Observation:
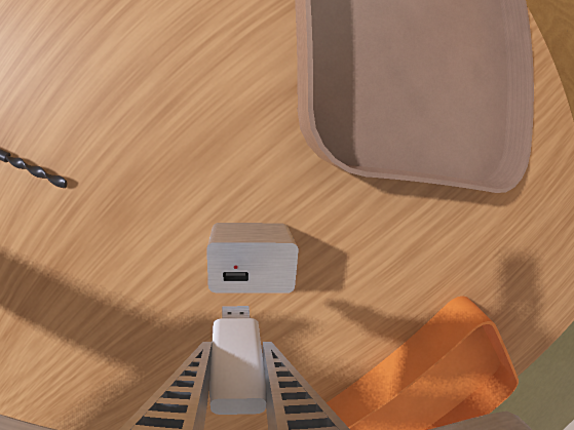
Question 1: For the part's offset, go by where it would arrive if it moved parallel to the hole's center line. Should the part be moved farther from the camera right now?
No

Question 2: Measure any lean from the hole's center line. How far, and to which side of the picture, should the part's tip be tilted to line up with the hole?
2° to the right

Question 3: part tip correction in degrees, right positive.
2

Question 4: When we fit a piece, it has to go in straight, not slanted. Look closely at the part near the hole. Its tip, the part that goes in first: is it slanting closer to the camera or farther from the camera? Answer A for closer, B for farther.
A

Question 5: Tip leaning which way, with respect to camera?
Toward the camera.

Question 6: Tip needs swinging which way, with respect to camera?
Away from the camera.
